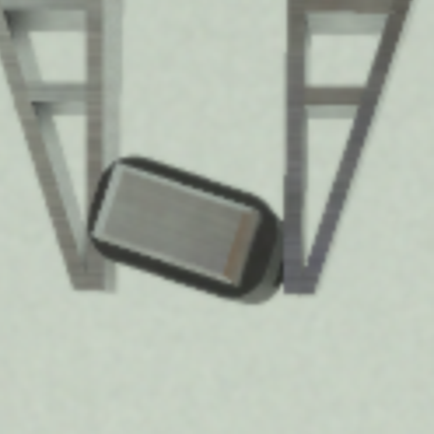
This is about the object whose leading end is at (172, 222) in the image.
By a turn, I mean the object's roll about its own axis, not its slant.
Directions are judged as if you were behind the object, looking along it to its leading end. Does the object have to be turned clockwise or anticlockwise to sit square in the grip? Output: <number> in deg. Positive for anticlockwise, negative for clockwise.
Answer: -18
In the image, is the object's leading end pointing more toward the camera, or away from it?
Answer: toward
